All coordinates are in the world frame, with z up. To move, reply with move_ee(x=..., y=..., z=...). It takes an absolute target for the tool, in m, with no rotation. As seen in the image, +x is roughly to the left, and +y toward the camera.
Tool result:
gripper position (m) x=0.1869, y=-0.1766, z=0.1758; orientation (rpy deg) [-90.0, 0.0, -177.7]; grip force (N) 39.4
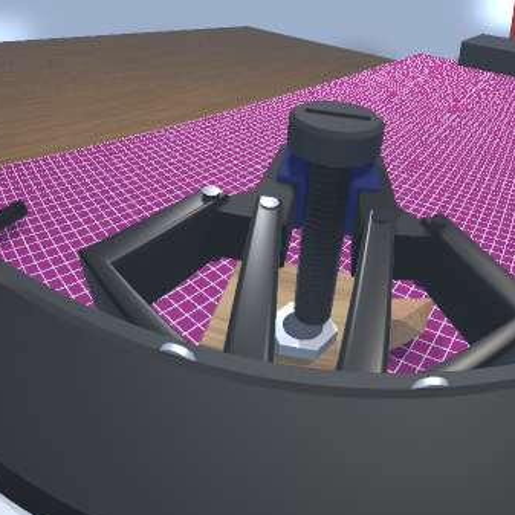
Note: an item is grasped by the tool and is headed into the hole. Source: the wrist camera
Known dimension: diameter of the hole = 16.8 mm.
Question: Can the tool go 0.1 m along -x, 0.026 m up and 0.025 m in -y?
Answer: move_ee(x=0.0869, y=-0.2016, z=0.2018)
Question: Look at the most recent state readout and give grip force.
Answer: 39.4 N
